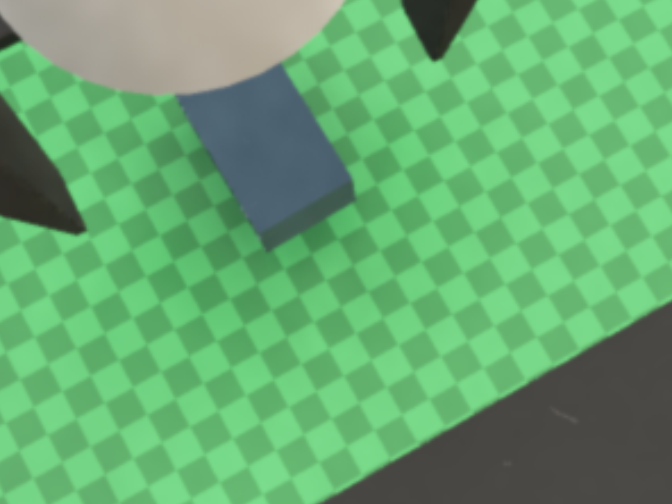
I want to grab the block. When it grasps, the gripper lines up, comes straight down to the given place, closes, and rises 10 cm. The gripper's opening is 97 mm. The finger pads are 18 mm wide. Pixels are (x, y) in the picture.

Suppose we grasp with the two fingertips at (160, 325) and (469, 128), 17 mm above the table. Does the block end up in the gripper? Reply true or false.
true
